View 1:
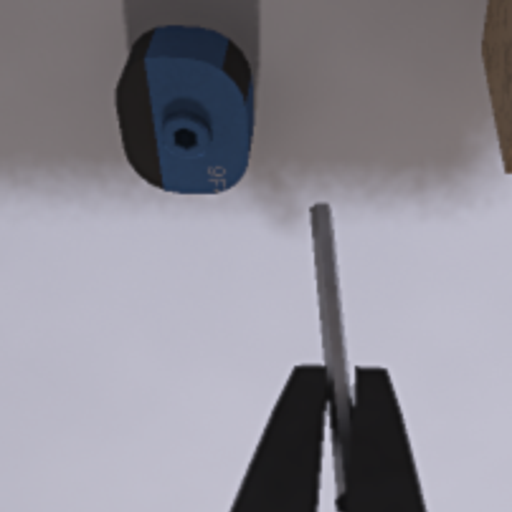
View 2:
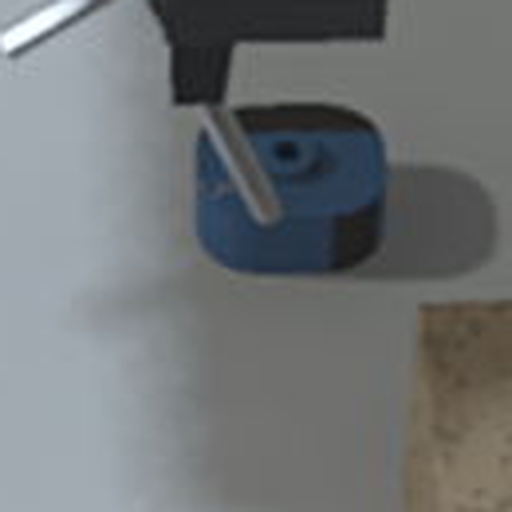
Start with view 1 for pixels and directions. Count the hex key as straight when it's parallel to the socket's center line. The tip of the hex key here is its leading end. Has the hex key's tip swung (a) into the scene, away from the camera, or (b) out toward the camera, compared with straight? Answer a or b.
b
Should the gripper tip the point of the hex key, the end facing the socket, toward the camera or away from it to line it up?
Away from it
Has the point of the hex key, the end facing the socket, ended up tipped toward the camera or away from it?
Toward the camera
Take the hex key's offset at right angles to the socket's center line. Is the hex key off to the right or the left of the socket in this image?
The right
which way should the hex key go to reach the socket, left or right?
left
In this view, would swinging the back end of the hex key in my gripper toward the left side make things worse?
No
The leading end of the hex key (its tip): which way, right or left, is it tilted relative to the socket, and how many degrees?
Left, 10°
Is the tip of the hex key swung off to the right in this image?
No.
